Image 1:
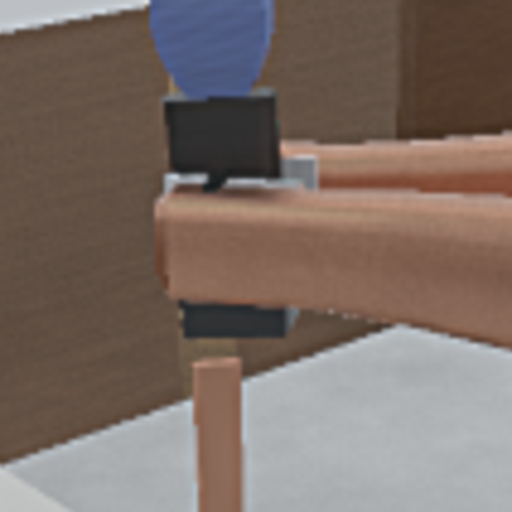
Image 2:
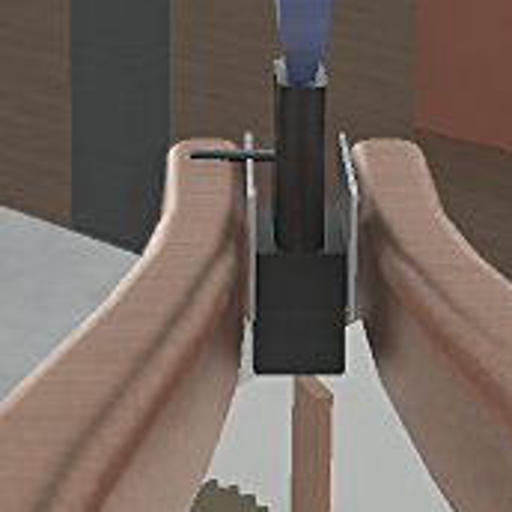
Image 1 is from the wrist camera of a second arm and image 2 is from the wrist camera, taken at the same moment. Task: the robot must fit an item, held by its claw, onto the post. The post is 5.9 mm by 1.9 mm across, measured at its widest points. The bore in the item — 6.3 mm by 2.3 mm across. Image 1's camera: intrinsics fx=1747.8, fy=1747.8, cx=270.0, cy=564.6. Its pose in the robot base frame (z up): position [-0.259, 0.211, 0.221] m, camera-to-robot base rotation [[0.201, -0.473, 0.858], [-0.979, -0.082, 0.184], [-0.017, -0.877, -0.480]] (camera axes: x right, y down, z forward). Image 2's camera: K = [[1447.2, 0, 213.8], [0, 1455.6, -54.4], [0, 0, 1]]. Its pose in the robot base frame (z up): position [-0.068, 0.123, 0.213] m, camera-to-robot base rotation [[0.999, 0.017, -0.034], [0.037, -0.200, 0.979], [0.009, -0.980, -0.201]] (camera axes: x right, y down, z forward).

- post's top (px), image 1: (216, 362)
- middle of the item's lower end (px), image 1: (241, 326)
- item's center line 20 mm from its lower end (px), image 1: (225, 163)
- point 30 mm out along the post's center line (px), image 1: (207, 120)
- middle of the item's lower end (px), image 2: (295, 349)
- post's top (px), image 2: (312, 384)
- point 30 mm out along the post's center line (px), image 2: (319, 101)
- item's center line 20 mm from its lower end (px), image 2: (298, 152)
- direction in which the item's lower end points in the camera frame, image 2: [-0.01, 0.99, 0.13]
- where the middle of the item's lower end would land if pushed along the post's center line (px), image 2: (294, 402)
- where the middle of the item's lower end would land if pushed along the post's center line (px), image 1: (242, 370)

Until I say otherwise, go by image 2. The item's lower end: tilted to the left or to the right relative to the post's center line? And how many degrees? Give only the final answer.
0°

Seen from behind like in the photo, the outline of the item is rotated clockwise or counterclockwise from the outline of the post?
clockwise

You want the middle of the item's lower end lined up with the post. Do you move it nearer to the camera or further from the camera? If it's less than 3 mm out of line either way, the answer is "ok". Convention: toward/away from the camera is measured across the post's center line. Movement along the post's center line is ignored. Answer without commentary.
further

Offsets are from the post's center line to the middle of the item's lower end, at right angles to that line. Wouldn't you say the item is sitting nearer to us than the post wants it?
Yes

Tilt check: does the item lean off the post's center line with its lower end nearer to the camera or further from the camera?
nearer
